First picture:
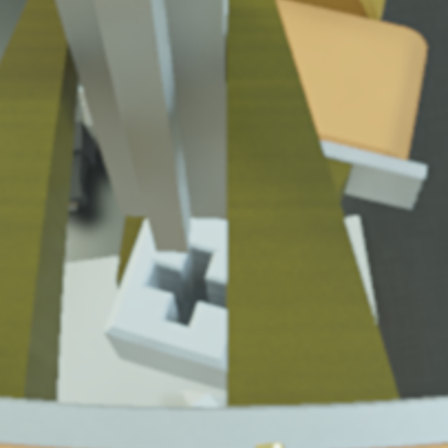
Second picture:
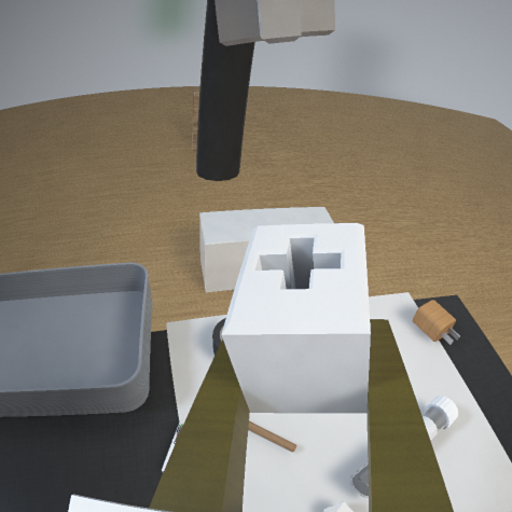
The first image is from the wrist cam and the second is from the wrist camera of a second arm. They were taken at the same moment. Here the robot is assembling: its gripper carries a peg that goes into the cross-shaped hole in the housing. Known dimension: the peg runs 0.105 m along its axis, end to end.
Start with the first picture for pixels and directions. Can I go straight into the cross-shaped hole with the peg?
Not yet. Turn the peg 14 degrees clockwise, as seen from its rear end. Then push it straight in.
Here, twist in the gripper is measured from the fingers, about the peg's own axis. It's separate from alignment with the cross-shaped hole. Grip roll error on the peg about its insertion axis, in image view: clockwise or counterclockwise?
clockwise
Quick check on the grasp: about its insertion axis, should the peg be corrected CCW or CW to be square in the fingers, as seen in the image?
CCW
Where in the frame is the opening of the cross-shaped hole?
(189, 285)
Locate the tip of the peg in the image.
(176, 205)
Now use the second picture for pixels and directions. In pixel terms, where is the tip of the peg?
(276, 38)
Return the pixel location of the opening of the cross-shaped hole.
(298, 258)
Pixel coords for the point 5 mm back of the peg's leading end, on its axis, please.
(275, 16)
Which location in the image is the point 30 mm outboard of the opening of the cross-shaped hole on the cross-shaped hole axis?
(287, 162)
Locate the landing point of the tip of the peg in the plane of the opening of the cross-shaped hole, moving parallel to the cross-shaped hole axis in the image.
(298, 259)
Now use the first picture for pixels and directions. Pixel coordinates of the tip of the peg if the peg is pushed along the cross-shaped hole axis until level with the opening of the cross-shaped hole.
(189, 284)
